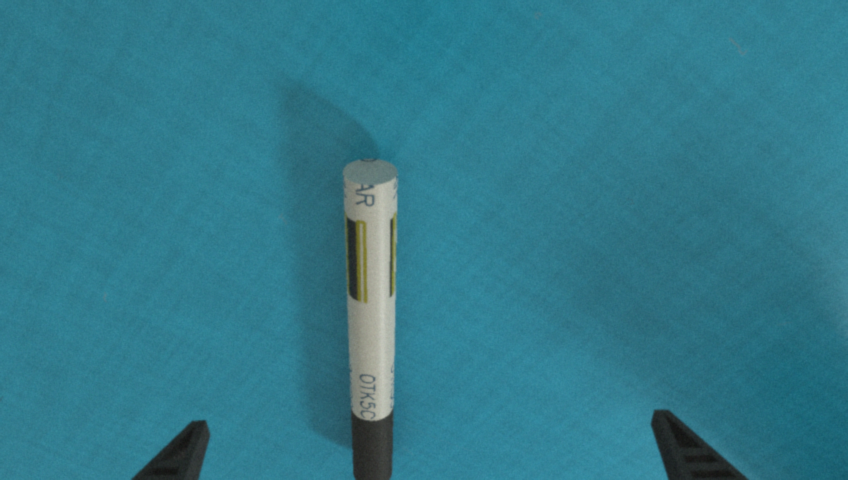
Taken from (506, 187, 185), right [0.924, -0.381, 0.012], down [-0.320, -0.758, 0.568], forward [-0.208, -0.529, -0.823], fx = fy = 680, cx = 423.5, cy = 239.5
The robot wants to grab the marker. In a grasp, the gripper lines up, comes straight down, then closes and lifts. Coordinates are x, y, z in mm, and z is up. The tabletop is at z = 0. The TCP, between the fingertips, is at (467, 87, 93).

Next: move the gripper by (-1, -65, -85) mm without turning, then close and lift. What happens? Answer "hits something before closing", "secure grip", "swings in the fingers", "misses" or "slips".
hits something before closing

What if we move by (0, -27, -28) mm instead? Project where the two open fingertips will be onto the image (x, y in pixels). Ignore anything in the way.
(293, 404) and (642, 396)

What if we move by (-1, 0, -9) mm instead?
(215, 394) and (635, 384)
